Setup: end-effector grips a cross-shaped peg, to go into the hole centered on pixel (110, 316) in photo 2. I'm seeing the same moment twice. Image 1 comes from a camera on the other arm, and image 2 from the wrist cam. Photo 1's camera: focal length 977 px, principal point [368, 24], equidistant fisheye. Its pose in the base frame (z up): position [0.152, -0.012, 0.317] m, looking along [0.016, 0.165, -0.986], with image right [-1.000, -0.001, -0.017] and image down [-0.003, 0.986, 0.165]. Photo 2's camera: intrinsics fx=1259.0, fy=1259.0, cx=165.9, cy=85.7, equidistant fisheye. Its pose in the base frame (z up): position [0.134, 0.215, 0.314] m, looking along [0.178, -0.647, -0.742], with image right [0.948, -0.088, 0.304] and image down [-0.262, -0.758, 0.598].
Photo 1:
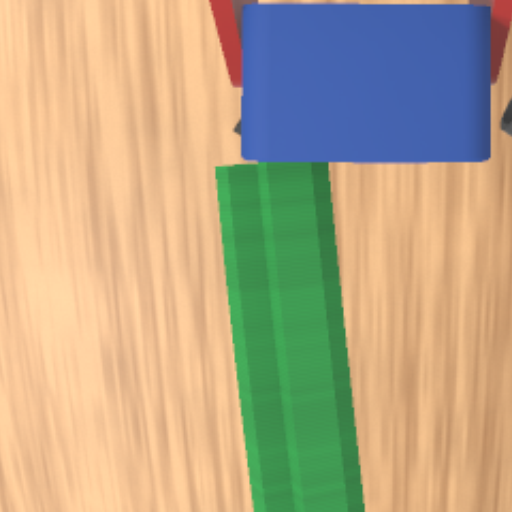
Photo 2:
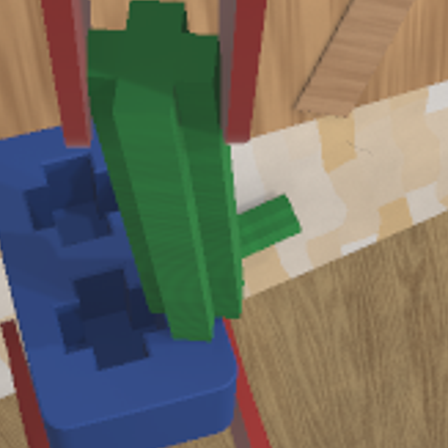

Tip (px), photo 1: [271, 161]
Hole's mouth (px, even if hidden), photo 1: [372, 154]
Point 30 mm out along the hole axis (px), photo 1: [371, 335]
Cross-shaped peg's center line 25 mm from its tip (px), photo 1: [286, 315]
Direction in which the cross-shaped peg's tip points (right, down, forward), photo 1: [-0.10, -0.98, 0.14]
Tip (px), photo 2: [197, 297]
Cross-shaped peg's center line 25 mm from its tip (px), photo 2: [186, 243]
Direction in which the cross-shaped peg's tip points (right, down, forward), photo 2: [0.09, 0.51, 0.85]
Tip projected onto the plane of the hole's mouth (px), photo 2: [197, 300]
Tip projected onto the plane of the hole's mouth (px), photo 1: [271, 154]
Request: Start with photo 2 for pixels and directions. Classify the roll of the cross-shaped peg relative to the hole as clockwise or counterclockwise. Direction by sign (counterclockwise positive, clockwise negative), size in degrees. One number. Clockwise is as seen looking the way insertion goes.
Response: -22.6
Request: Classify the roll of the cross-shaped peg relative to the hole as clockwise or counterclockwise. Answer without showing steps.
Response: Clockwise
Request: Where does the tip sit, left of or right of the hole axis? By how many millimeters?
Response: 16.2 mm right
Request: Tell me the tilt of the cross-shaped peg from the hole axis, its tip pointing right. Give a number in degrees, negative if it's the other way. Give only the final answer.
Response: 4.8
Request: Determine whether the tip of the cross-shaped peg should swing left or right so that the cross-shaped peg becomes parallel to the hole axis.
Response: Left
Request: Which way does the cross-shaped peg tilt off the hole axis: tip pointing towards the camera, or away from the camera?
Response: Away
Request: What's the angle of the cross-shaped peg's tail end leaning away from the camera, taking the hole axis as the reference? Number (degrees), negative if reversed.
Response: -5.4
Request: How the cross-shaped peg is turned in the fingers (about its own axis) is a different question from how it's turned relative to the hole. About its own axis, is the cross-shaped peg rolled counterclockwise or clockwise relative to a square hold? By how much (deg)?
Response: 8.0 degrees clockwise
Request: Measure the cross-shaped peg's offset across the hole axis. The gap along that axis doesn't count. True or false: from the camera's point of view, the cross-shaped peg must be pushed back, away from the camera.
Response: False
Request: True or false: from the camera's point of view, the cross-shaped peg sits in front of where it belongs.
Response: False
